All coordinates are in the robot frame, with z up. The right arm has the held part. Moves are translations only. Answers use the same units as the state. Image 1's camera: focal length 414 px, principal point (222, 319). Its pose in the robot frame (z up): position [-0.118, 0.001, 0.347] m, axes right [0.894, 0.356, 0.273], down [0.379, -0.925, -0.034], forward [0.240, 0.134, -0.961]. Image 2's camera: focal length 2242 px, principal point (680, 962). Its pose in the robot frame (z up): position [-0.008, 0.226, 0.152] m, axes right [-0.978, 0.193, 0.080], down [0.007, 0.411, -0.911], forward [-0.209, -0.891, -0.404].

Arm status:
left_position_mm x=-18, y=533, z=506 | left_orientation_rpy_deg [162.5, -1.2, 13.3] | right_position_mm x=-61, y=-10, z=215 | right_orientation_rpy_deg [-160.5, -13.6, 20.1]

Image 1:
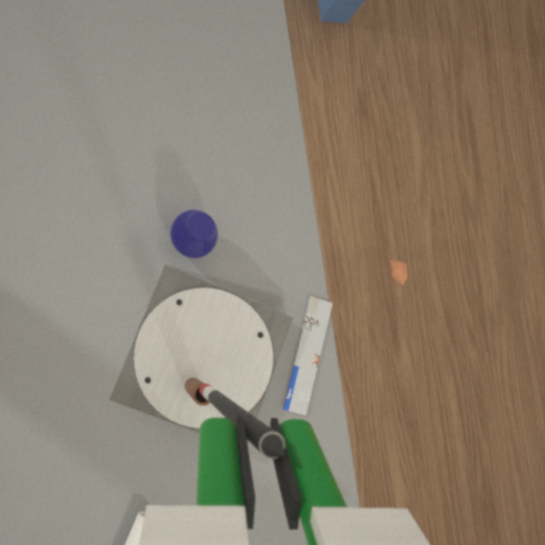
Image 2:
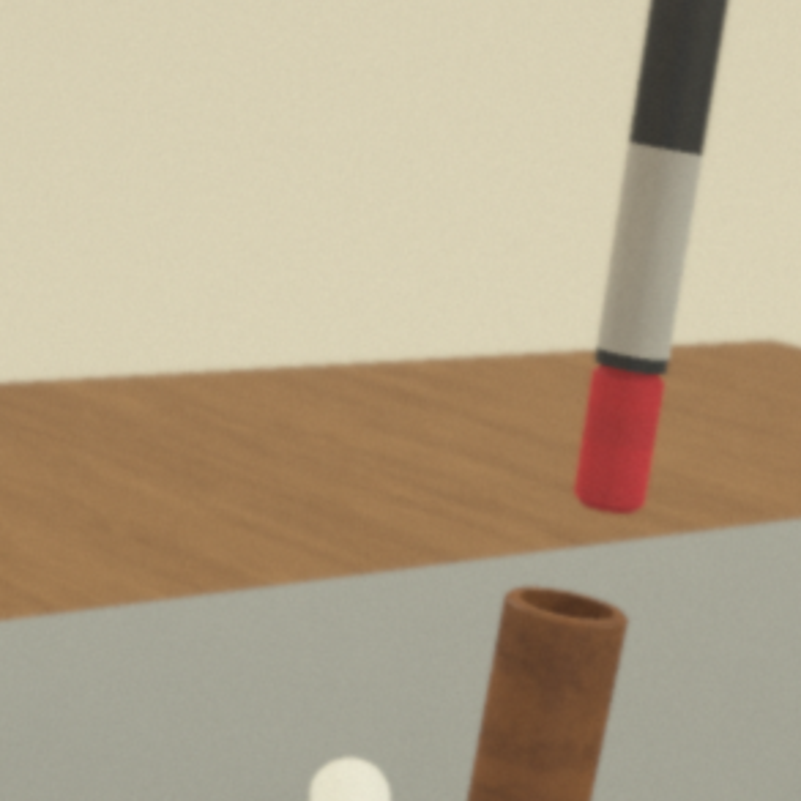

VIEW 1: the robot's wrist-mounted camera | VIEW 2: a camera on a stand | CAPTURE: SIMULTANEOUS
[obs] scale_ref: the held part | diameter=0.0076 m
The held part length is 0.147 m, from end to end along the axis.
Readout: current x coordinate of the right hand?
-61 mm

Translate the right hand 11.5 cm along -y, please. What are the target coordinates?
x=-61, y=-125, z=215
